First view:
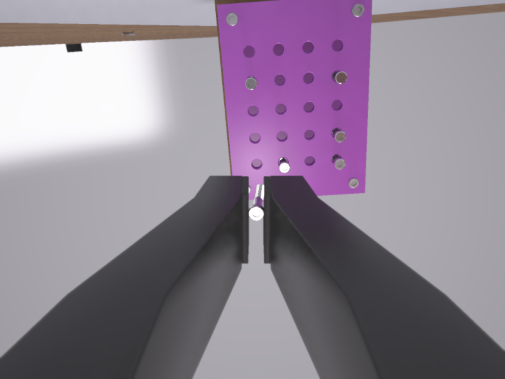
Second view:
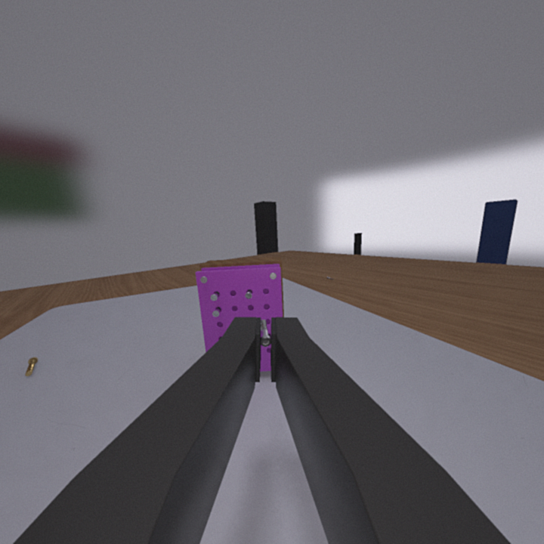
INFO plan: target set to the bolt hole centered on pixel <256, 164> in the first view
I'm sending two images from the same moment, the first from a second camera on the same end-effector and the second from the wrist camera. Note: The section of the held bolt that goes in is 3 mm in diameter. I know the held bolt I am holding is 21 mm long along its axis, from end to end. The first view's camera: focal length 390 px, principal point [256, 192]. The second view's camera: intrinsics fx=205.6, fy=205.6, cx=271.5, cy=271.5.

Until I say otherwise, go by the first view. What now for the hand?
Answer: Swing the held bolt's rear end 4° to the right, pivoting on its tip. Move the held bolt 1 mm to the left and 4 mm away from the viewer. Then slide it straight in.
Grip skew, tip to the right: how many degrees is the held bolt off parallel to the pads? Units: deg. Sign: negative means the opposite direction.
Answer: +4
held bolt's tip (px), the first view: [260, 187]
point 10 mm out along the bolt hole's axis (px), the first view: [256, 171]
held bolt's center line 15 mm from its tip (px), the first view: [257, 205]
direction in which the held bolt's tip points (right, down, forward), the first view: [0.07, -0.38, 0.92]
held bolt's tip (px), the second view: [263, 321]
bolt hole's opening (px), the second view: [265, 291]
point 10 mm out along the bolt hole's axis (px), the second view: [265, 295]
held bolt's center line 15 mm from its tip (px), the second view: [264, 335]
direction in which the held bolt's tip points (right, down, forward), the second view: [-0.09, -0.18, 0.98]
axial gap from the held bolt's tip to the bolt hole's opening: 41 mm
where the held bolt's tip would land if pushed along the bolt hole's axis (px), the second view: [264, 297]
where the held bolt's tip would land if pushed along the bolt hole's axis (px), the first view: [259, 155]
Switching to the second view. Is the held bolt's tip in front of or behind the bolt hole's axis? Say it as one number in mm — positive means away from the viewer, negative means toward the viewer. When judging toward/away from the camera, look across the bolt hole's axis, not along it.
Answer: +4
